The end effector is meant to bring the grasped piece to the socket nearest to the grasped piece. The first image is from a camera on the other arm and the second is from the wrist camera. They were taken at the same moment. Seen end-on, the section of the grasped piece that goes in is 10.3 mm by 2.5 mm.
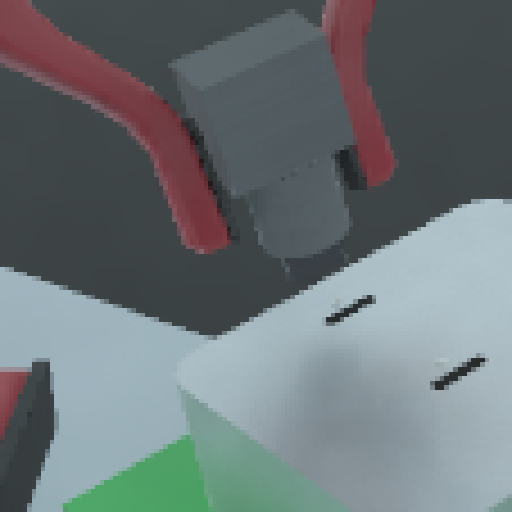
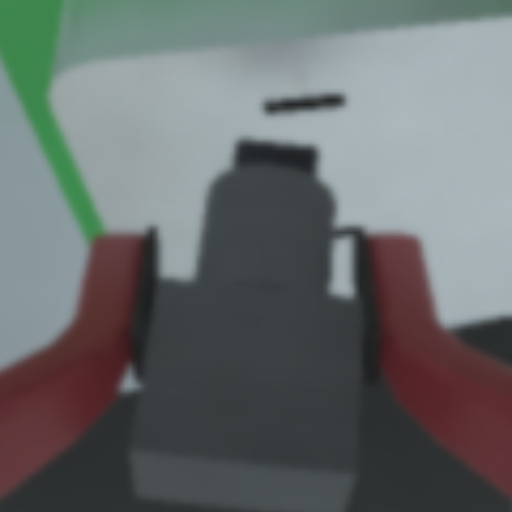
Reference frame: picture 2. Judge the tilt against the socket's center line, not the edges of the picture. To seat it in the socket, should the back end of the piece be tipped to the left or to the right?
right
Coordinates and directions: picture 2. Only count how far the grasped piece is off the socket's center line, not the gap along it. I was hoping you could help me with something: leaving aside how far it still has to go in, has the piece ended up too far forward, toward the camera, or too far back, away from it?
forward
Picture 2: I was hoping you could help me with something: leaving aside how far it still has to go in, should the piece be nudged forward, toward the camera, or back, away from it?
back
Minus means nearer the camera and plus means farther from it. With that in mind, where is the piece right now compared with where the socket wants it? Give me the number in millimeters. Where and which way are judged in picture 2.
-2.0 mm
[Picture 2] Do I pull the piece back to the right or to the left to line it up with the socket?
right
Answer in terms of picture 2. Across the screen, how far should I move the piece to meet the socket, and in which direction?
3.5 mm to the right
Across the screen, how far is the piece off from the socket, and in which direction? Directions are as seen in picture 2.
3.5 mm to the left
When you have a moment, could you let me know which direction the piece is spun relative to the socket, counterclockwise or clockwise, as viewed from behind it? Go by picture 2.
Clockwise
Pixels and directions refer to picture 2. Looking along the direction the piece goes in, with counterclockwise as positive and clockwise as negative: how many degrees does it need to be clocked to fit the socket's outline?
11°
